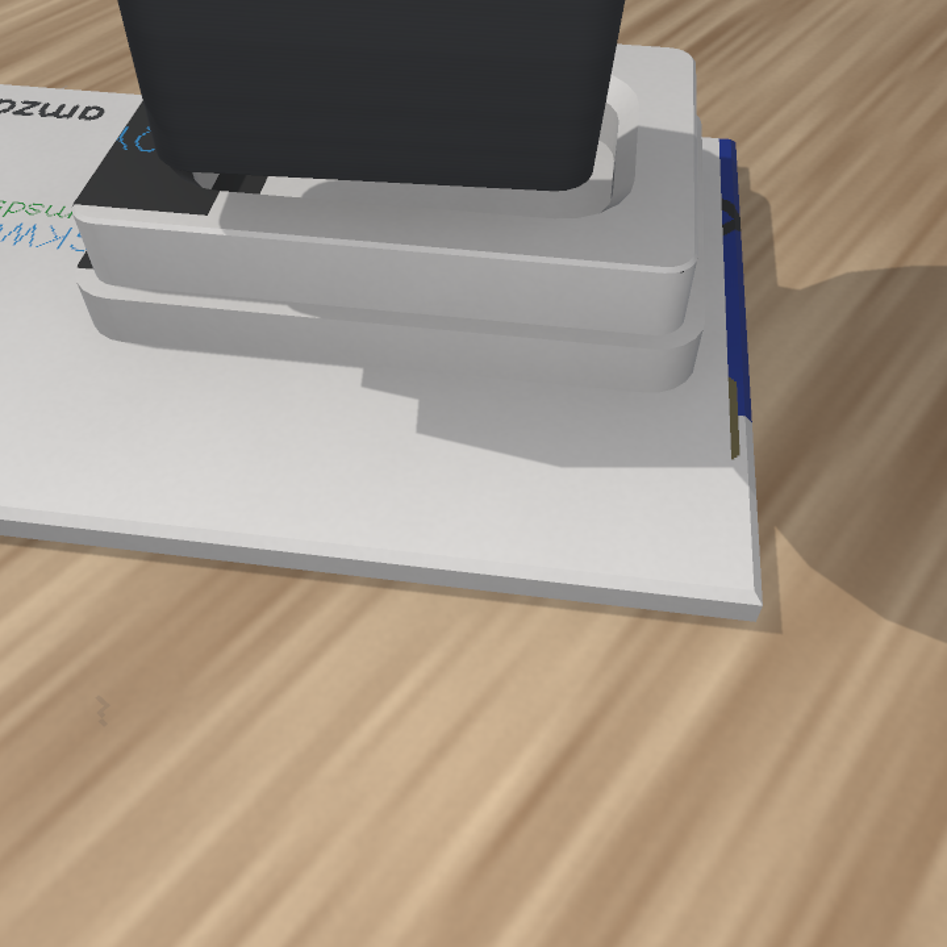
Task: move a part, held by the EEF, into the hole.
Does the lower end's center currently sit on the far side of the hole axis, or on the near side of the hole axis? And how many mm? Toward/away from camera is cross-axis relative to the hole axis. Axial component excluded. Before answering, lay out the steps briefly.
Lower end at [382, 112], hole at [410, 123]
Gap along the axis ≈ 6.2 mm
Pushed straight in, it lands at [386, 169]
Its miss has a component of 44.2 px to the near side
Scale that way ≈ 5.33 px/mm
Offset = 44.2 / 5.33 = 8.3 mm
Answer: near side, 8.3 mm

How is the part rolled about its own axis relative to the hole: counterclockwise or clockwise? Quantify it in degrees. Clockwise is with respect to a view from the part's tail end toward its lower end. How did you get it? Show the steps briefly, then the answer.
Across its lower end, its midline runs from [170, 100] to [588, 124]
Matched to the hole, that would run from [177, 84] to [588, 141]
So it's rolled about 8° counterclockwise
Answer: counterclockwise, 8°

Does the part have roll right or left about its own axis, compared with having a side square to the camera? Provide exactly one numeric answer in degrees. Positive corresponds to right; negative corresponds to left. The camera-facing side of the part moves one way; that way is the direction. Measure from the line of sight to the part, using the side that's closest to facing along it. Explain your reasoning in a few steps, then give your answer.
Across its lower end, its midline runs from [170, 100] to [588, 124]
Square to the camera, that would run from [168, 110] to [587, 114]
So it's rolled about 4° left
Answer: -4

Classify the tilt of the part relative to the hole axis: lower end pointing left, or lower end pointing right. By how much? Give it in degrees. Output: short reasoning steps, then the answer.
Lower end at [382, 112]
10 mm back along its center line: [379, 13]
If it were straight, that would be at [373, 8]
The difference has a component of 5.8 px right
At about 11.36 px/mm, that's 5.8 / 11.36 = 0.5 mm
Its tail end leans asin(0.5 / 10) = 3° that way, so its lower end points left
Answer: left, 3°

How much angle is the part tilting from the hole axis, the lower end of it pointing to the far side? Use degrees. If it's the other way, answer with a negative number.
5
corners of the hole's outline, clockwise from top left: [244, 51], [622, 78], [612, 211], [172, 174]
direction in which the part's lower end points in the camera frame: [-0.06, 0.57, 0.82]
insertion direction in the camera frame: [0.00, 0.64, 0.77]
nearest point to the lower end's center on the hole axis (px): [407, 67]
